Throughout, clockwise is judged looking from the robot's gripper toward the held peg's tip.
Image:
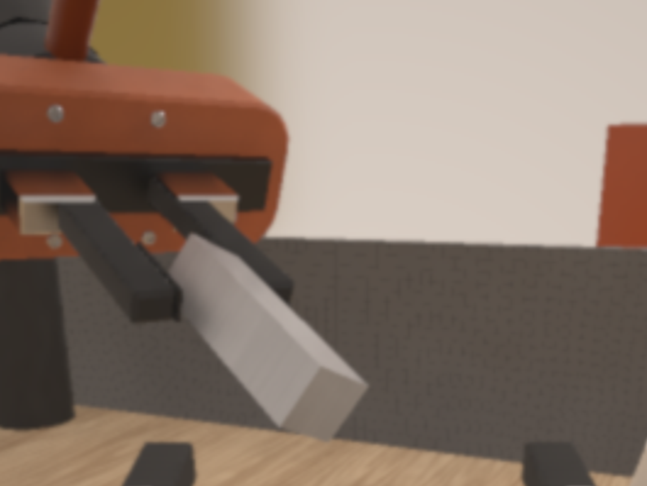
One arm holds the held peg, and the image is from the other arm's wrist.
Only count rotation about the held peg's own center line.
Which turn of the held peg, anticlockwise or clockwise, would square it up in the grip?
clockwise
